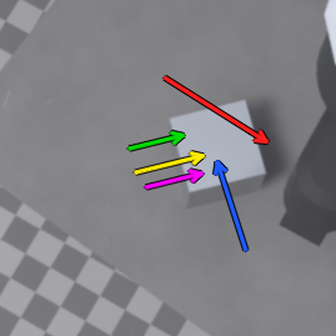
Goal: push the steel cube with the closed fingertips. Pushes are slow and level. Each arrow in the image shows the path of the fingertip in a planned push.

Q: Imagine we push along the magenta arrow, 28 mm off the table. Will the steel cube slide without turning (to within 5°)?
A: No

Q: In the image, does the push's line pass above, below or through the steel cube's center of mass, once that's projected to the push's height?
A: Below it

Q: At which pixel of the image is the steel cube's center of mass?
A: [215, 155]

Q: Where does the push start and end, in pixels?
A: From [146, 187] to [201, 173]
